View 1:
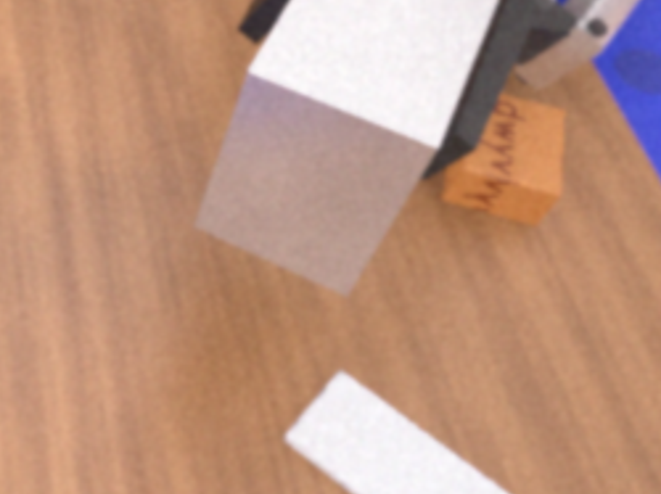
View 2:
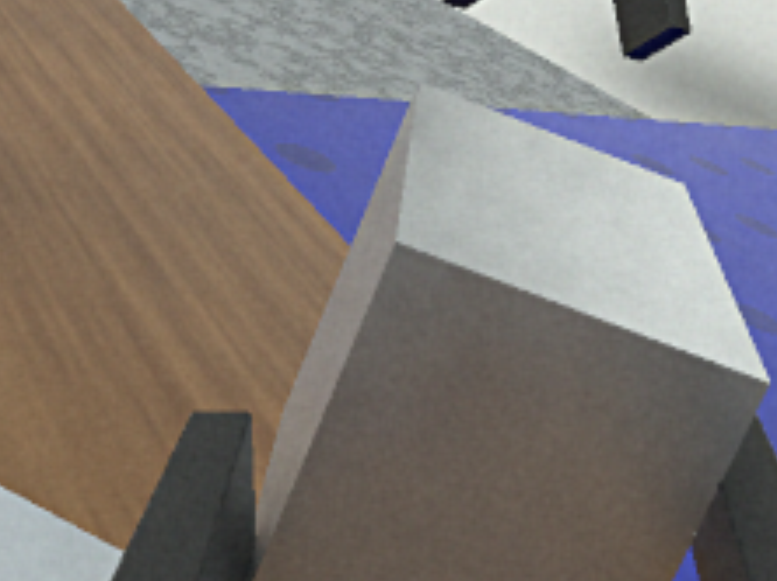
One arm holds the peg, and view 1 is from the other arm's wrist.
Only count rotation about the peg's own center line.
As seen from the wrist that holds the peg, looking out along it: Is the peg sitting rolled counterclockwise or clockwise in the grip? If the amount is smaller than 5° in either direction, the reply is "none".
clockwise
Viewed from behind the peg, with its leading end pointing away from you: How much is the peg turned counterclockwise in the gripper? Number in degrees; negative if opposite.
-22
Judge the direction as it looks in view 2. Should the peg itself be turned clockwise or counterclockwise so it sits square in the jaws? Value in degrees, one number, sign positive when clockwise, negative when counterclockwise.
-22
